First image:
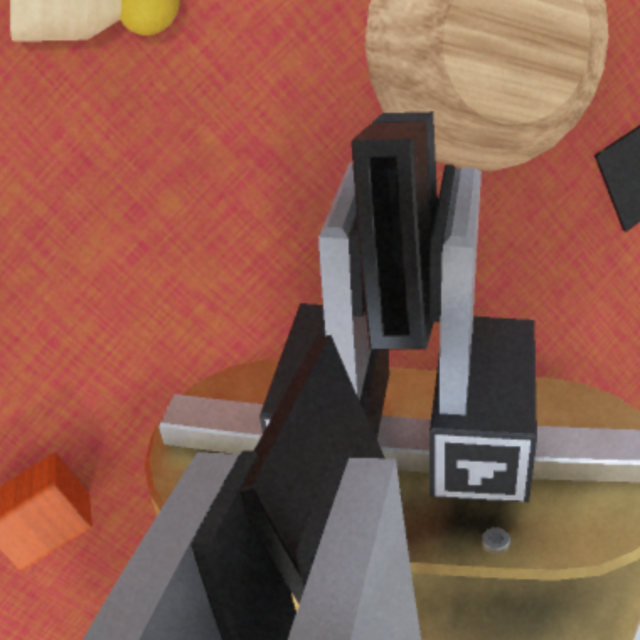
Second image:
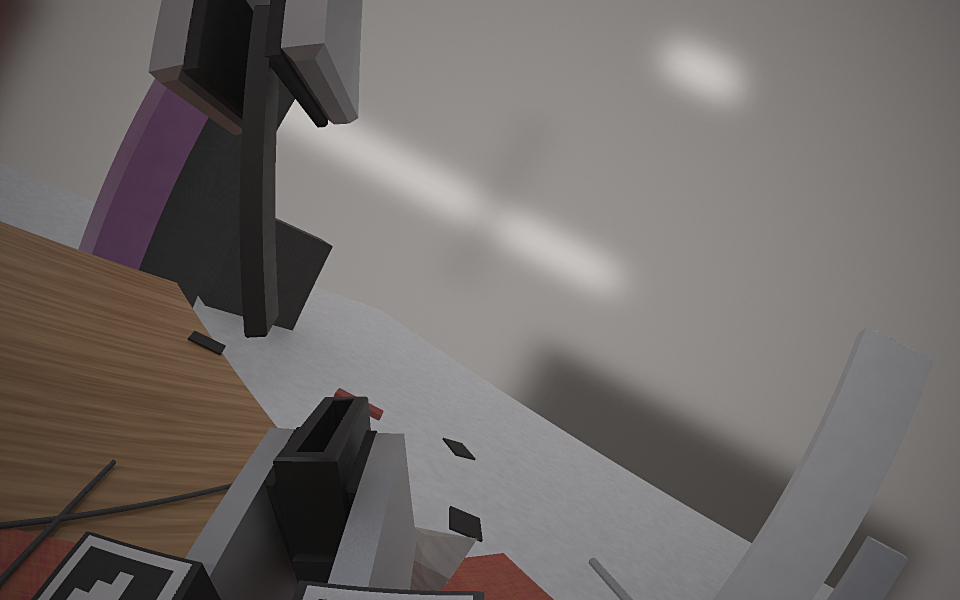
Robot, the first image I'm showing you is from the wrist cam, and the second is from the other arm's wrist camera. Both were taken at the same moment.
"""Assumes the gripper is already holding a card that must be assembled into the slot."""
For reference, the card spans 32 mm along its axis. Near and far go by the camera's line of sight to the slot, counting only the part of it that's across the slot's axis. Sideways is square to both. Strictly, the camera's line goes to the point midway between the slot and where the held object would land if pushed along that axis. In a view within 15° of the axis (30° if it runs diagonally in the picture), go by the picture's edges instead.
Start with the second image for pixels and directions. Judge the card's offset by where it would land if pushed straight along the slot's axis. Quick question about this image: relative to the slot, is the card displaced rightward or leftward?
It's displaced leftward.

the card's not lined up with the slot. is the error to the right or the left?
to the left

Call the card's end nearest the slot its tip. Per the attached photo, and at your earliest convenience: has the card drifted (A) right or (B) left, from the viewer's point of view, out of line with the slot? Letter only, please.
B

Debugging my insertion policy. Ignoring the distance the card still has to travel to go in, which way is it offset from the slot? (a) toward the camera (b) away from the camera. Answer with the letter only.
a

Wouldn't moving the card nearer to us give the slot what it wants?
No

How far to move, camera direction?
15.4 mm away from the camera.
